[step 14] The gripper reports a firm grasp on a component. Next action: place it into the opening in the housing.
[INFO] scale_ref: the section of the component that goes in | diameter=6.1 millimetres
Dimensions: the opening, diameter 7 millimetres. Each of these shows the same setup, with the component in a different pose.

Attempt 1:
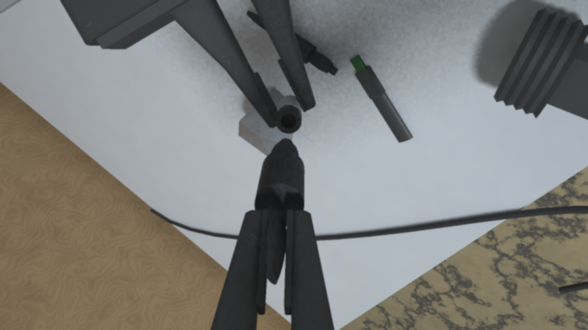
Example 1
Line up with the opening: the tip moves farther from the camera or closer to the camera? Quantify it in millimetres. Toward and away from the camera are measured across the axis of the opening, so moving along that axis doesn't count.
0.0 mm
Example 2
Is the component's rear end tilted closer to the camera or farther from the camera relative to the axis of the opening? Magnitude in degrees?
0.0°
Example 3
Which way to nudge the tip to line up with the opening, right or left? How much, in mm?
0.0 mm
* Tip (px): (285, 145)
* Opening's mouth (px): (288, 121)

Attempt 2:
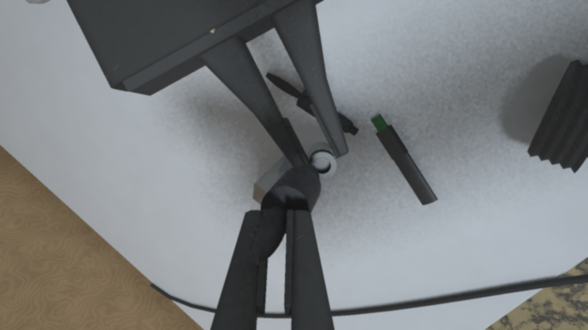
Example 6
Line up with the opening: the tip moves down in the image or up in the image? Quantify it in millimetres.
0.3 mm down
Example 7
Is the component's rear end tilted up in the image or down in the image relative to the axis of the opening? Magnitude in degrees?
0.9° up
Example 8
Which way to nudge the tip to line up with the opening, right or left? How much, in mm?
5.4 mm right
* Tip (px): (310, 171)
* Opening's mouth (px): (322, 165)

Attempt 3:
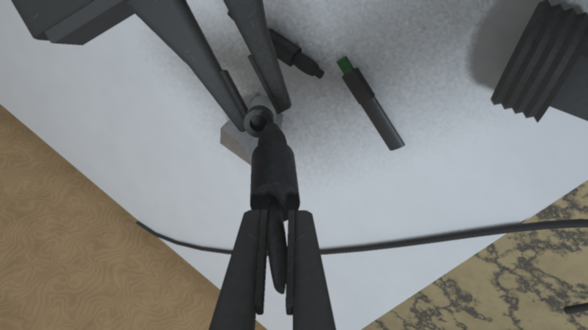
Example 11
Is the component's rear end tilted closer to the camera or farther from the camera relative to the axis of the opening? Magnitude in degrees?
6.7° farther
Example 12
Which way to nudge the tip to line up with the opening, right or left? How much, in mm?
5.5 mm left
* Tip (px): (271, 129)
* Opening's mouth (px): (258, 123)

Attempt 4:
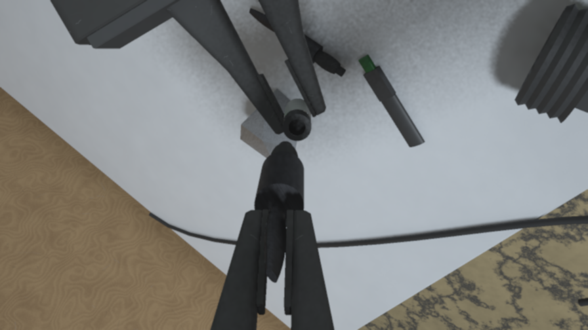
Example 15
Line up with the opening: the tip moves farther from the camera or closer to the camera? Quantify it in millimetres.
5.0 mm closer
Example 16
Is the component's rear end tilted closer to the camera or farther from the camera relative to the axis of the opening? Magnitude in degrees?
1.2° closer
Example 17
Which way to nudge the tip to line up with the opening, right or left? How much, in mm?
4.0 mm right
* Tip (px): (285, 147)
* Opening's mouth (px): (297, 127)

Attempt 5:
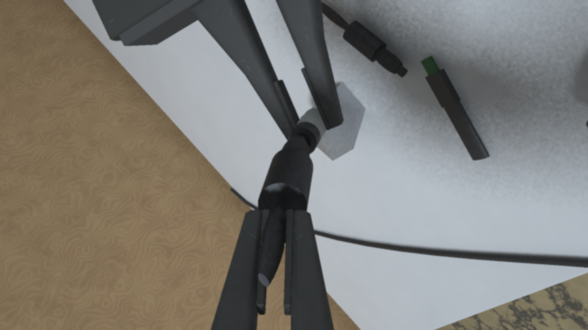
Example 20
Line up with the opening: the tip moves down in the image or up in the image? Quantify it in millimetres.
0.1 mm down
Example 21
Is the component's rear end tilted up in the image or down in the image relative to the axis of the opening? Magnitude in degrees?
1.4° up
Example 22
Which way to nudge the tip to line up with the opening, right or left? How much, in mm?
1.3 mm right
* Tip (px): (298, 141)
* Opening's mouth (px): (302, 141)

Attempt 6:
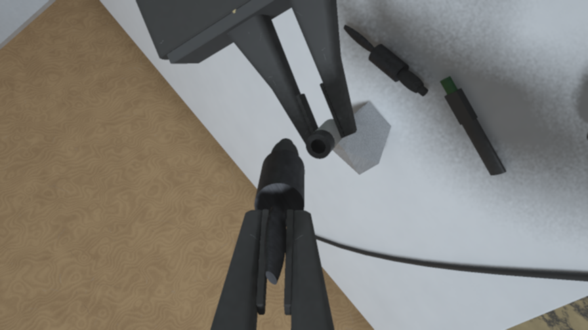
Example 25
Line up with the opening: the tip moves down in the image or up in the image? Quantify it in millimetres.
10.1 mm down
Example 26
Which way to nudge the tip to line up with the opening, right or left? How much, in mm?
4.5 mm right
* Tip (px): (285, 145)
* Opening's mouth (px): (318, 146)

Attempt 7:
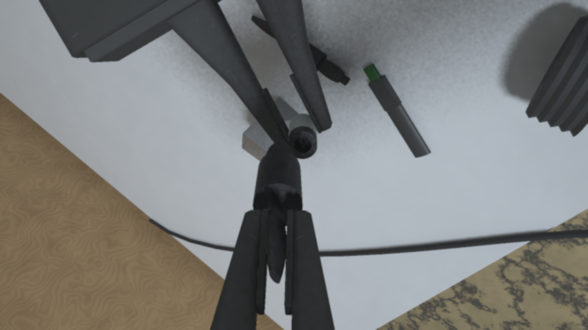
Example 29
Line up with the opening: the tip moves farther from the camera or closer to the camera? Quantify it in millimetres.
0.7 mm closer
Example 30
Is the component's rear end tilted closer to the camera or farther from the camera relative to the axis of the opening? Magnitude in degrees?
0.8° closer
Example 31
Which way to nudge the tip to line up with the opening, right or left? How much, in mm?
8.7 mm right
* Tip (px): (280, 146)
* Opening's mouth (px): (302, 145)
